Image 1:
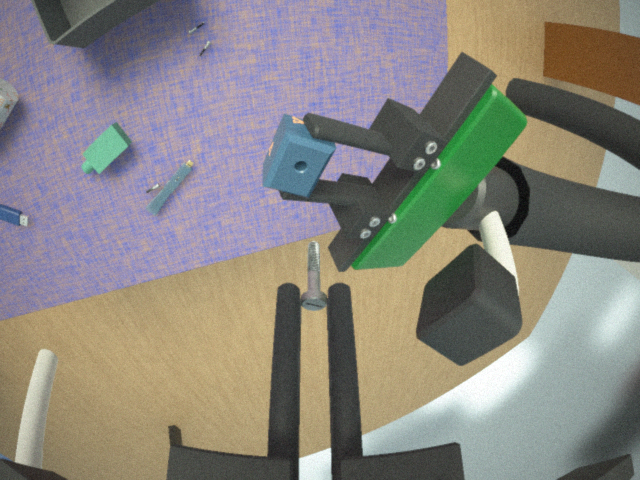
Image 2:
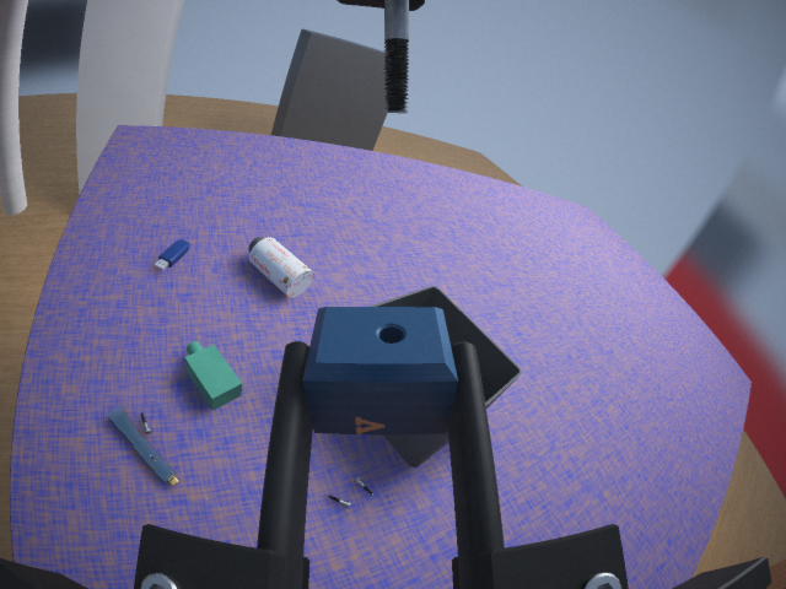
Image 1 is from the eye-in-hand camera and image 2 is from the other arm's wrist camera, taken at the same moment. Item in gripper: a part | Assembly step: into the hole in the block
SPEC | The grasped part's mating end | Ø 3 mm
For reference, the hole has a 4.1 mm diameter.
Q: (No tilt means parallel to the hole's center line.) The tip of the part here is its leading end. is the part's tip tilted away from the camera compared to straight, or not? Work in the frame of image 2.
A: no
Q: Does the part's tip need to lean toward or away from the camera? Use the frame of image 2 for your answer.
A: It needs to lean away from the camera.
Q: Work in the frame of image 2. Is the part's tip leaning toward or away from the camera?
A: It's leaning toward the camera.
